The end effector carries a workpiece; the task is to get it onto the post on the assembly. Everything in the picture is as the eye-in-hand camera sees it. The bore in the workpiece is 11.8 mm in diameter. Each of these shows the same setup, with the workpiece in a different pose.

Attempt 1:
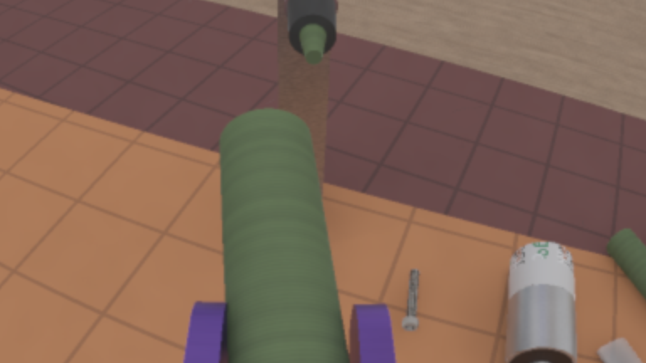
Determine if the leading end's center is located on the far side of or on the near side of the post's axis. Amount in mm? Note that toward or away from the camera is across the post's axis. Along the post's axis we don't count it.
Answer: 0.5 mm to the near side

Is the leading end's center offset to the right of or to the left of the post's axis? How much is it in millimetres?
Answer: 8.5 mm left

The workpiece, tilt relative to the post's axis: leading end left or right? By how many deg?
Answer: 6 degrees left

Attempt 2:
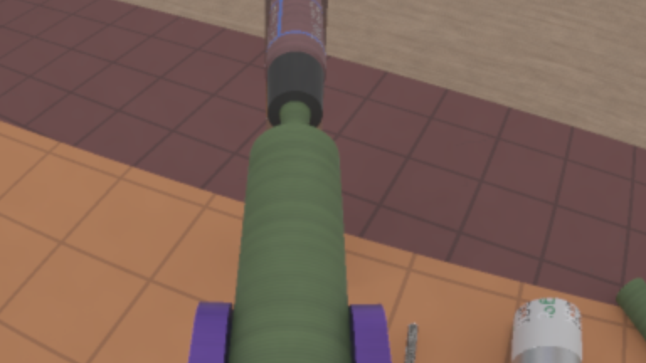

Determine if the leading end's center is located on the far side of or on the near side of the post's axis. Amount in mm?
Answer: 0.0 mm

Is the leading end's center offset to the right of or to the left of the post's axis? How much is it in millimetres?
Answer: 0.0 mm

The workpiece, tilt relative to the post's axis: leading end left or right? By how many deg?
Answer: 0 degrees

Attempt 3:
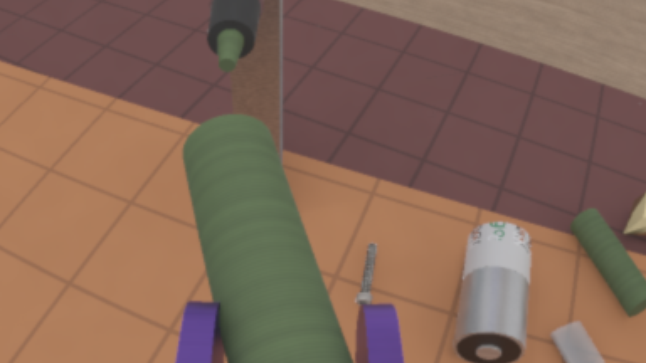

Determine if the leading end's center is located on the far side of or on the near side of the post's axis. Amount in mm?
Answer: 4.3 mm to the near side

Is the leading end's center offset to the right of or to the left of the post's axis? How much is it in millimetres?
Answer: 2.1 mm right

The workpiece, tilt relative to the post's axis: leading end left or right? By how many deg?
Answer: 16 degrees left

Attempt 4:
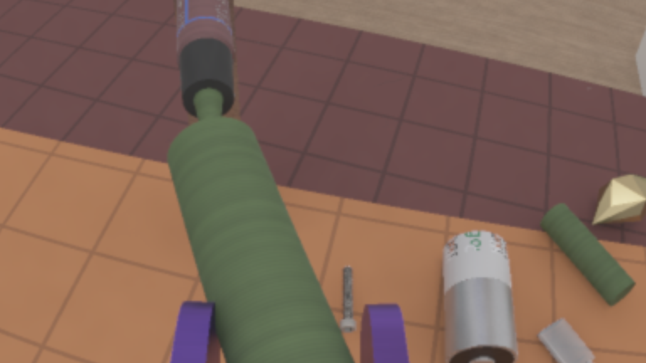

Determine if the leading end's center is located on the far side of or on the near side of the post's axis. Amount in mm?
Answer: 6.4 mm to the near side

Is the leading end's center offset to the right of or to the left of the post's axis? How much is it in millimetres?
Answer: 0.0 mm

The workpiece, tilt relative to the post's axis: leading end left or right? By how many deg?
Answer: 10 degrees left

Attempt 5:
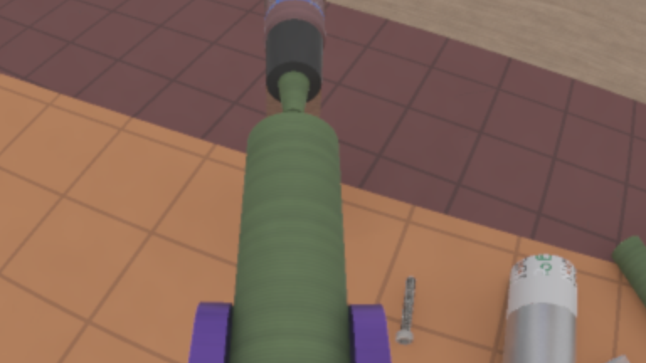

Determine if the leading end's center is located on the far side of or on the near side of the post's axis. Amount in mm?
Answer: 0.0 mm

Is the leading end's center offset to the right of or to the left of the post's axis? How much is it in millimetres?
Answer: 0.0 mm

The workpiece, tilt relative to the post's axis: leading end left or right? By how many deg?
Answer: 0 degrees
